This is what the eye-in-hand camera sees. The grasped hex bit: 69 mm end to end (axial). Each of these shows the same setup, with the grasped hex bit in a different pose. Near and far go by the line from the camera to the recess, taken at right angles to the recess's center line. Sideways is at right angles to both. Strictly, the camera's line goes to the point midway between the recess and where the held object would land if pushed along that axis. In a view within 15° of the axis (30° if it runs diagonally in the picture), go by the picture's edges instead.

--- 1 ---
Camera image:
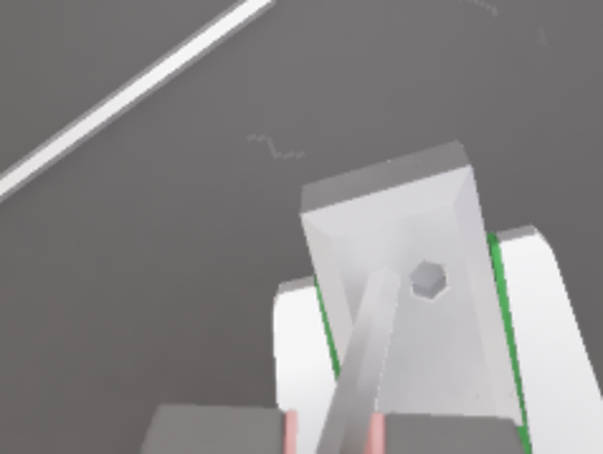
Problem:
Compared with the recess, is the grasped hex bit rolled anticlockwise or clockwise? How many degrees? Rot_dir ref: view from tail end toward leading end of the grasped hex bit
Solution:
22 degrees clockwise

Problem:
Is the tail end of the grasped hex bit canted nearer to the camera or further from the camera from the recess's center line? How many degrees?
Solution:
5 degrees nearer

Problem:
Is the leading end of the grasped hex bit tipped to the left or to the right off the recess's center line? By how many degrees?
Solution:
4 degrees right
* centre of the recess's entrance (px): [428, 281]
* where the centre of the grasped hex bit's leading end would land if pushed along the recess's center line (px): [384, 282]

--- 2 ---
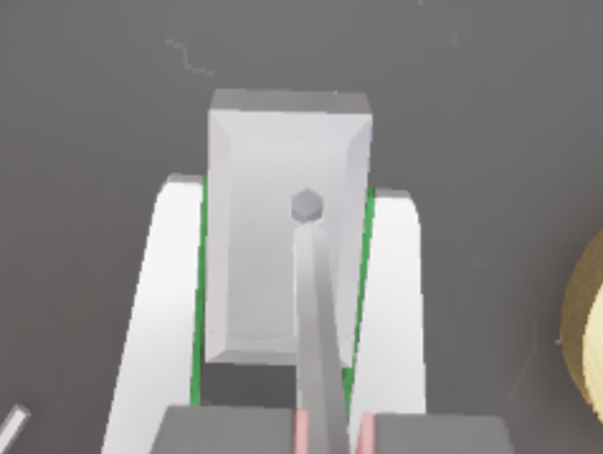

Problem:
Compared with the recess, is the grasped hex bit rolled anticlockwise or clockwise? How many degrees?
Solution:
0 degrees

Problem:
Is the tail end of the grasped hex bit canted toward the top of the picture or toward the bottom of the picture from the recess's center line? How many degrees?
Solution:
0 degrees

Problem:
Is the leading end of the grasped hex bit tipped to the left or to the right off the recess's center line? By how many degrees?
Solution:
0 degrees
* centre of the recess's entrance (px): [306, 209]
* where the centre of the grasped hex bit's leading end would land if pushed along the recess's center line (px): [306, 209]

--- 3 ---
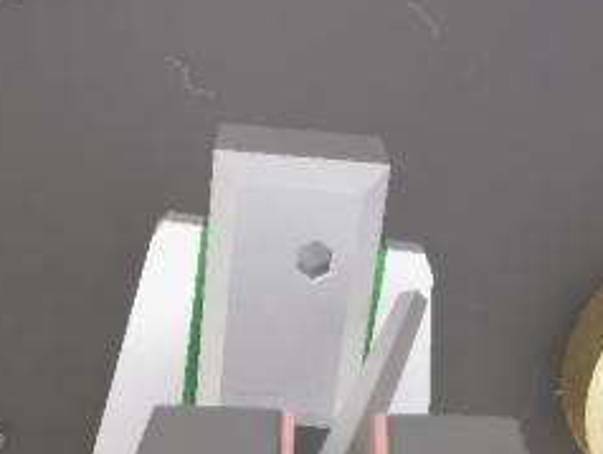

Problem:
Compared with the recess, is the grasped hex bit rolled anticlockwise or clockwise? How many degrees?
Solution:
8 degrees clockwise

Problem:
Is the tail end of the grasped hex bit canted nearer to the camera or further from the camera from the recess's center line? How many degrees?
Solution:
9 degrees nearer

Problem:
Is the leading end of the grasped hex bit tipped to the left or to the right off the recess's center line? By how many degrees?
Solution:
8 degrees right
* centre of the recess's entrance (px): [314, 261]
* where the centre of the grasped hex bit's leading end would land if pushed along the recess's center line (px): [411, 303]

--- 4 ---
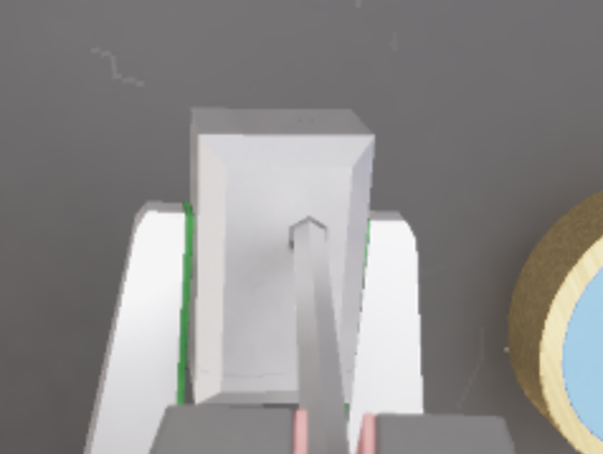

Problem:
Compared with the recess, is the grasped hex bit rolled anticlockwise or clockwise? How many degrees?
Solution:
4 degrees anticlockwise

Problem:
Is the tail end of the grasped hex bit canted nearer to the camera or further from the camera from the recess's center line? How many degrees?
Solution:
4 degrees nearer

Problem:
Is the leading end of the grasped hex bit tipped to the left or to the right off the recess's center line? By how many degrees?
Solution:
6 degrees right
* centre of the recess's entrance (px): [307, 238]
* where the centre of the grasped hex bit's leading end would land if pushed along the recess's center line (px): [308, 237]

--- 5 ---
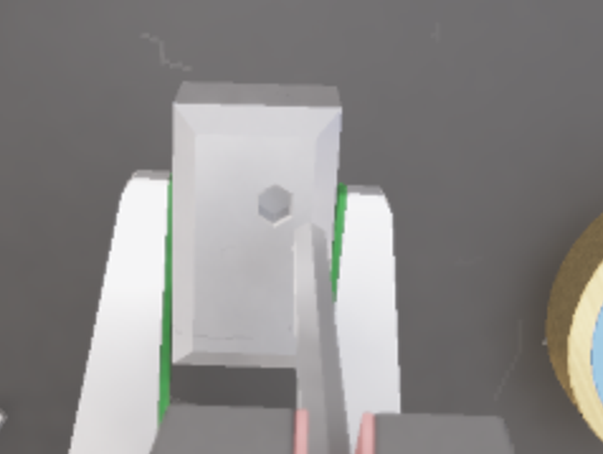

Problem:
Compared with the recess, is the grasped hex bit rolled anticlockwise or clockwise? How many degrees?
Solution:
0 degrees

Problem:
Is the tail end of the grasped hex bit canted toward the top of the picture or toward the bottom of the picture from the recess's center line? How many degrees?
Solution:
0 degrees

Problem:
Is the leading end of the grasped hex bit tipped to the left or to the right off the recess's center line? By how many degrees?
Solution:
0 degrees
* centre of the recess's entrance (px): [274, 205]
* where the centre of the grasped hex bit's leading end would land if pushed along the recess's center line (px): [307, 219]

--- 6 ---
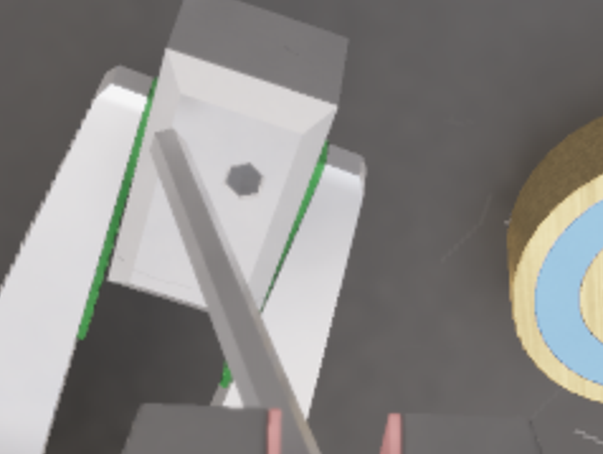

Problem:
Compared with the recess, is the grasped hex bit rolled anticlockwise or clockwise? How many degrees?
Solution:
4 degrees clockwise

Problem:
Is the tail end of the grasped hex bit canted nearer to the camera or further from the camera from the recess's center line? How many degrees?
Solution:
13 degrees nearer

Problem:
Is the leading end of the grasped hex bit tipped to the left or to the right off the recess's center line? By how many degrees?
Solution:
16 degrees left
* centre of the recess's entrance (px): [243, 181]
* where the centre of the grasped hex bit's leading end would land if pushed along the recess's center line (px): [174, 121]

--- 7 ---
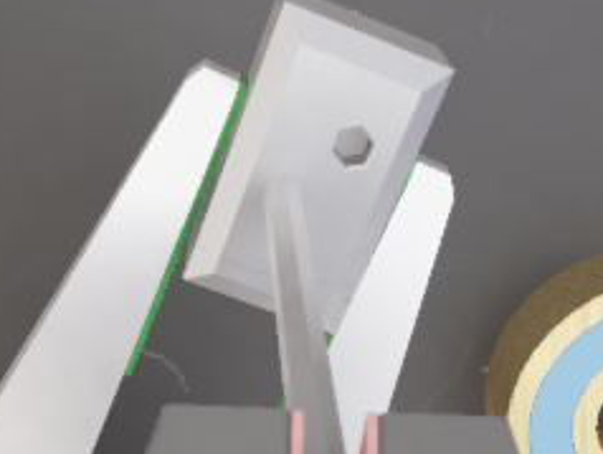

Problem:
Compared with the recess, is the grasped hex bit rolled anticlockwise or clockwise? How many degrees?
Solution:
12 degrees anticlockwise

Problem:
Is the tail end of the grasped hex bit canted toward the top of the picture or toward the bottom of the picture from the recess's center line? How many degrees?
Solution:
3 degrees down

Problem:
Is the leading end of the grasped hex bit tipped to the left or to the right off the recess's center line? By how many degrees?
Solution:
2 degrees left
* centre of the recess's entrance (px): [353, 148]
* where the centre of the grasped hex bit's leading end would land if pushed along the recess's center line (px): [280, 190]

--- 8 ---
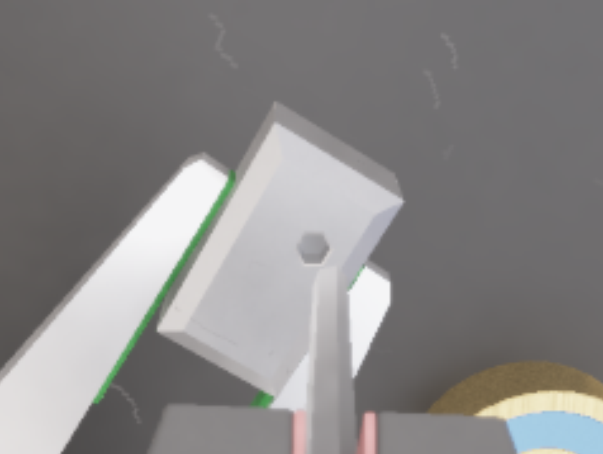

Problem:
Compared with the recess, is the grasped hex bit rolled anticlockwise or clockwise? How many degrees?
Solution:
13 degrees anticlockwise

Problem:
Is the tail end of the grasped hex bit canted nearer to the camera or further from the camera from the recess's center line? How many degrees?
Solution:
5 degrees nearer

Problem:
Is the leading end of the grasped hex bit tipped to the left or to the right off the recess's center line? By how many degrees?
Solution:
2 degrees right
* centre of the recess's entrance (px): [313, 249]
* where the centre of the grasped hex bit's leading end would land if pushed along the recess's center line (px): [324, 231]
